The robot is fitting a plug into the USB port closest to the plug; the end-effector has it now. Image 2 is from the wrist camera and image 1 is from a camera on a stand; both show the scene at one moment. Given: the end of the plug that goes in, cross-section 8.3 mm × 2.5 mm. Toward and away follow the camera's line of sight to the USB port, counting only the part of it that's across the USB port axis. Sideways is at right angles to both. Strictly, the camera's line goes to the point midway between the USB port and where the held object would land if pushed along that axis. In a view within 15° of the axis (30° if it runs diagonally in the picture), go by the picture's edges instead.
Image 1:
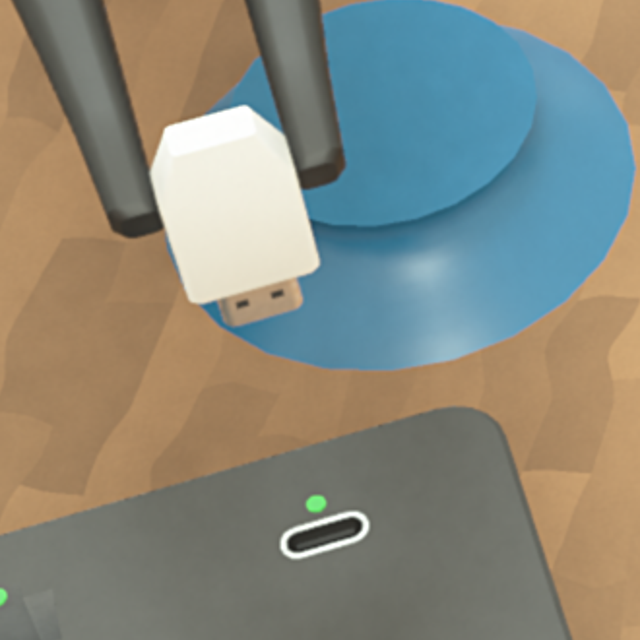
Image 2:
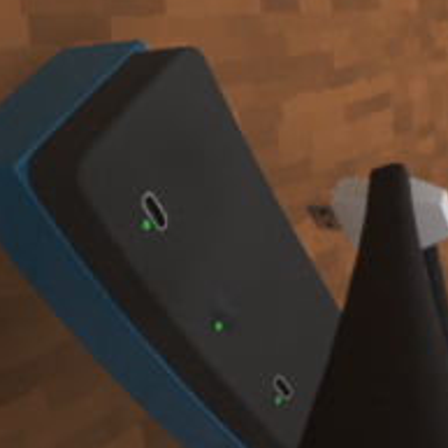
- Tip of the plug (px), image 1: (263, 310)
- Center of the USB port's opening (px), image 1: (324, 534)
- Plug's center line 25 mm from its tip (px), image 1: (215, 148)
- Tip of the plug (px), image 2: (313, 213)
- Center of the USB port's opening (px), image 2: (155, 211)
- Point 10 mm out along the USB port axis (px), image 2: (188, 214)
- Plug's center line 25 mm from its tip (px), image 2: (435, 213)
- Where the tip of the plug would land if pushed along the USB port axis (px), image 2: (156, 205)
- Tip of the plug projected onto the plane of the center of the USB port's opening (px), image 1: (332, 542)

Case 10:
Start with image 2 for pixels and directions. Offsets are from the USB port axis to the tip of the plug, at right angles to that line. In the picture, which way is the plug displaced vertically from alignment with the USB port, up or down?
Up

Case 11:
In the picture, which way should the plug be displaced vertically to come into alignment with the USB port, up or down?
Down

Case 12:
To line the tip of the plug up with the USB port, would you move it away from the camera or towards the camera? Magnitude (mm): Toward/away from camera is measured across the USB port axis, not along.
0 mm

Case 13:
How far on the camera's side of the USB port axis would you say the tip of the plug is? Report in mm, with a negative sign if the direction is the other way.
0
